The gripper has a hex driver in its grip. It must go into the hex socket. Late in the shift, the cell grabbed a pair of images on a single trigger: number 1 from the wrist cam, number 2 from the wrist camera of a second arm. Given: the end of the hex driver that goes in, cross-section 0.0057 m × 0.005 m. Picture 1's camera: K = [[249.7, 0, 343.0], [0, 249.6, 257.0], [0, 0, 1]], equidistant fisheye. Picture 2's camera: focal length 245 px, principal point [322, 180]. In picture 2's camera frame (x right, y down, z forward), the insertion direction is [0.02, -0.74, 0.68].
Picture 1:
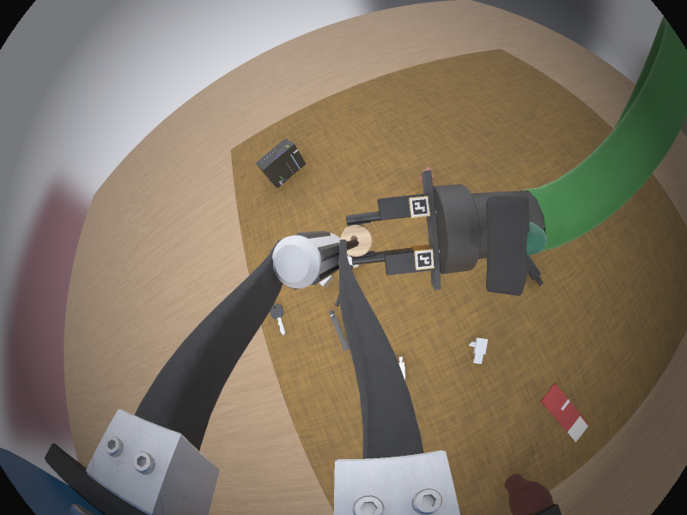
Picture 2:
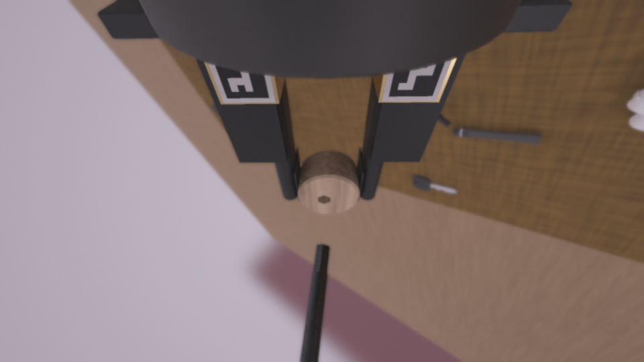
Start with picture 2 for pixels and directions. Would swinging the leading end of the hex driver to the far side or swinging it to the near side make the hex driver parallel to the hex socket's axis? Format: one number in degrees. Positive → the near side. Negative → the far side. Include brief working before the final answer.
If it were straight, the hex driver would be seen about 62° from end-on
It's seen about 74° from end-on
Its tail end leans 74 - 62 = 12° to the far side, so its leading end points to the near side
So: -12

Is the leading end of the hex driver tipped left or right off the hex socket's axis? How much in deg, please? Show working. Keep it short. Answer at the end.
Leading end at [323, 245]
30 mm back along its center line: [311, 338]
If it were straight, that would be at [322, 337]
The difference has a component of 10.5 px left
At about 3.24 px/mm, that's 10.5 / 3.24 = 3.2 mm
Its tail end leans asin(3.2 / 30) = 6° that way, so its leading end points right
So: 6° right

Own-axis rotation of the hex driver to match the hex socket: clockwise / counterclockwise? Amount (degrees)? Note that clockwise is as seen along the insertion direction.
Hard to tell from this view: probably between 12° clockwise and 18° counterclockwise. A closer look or another angle would help.

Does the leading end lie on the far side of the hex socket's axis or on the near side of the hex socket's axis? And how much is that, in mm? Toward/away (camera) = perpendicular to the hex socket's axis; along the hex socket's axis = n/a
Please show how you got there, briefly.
Leading end at [323, 245], hex socket at [324, 199]
Gap along the axis ≈ 23.5 mm
Pushed straight in, it lands at [324, 197]
Its miss has a component of 2.0 px to the near side
Scale that way ≈ 1.39 px/mm
Offset = 2.0 / 1.39 = 1.4 mm
So: 1.4 mm to the near side
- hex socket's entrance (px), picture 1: [354, 238]
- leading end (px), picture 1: [355, 243]
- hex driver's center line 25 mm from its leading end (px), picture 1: [347, 245]
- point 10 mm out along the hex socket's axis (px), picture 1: [353, 240]
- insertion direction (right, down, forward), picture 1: [0.06, -0.21, 0.98]
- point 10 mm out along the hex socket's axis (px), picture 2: [323, 218]
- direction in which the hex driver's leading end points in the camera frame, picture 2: [0.13, -0.85, 0.51]
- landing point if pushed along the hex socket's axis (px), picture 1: [355, 238]
